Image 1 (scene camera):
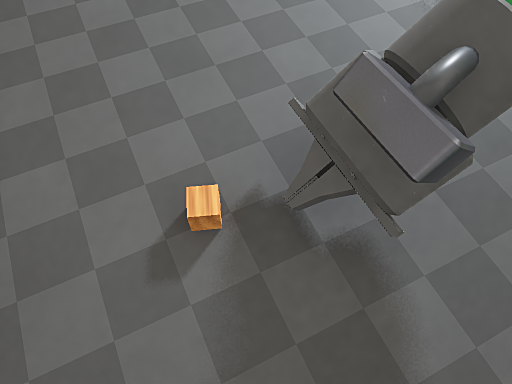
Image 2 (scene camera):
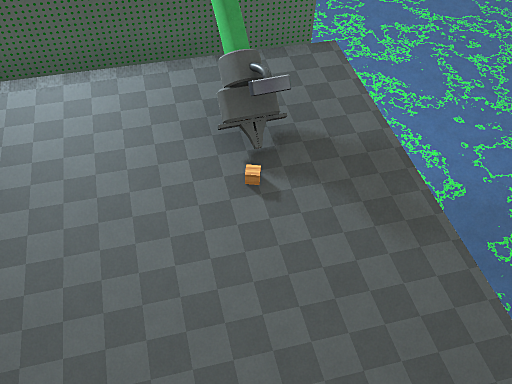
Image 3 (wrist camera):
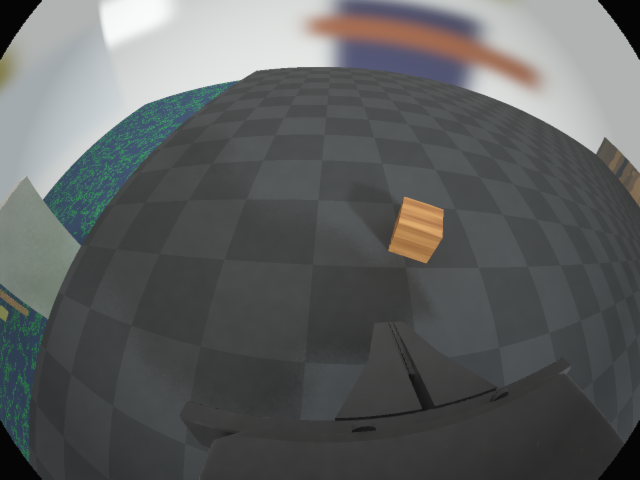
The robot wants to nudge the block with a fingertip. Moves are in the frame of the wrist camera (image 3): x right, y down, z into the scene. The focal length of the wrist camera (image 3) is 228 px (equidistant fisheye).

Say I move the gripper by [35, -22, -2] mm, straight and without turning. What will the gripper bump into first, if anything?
Nothing

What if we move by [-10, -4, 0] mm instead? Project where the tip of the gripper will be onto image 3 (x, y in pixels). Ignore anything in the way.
[361, 326]

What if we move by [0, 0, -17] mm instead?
[399, 353]

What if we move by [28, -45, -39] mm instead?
[524, 209]

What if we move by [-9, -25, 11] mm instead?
[362, 269]
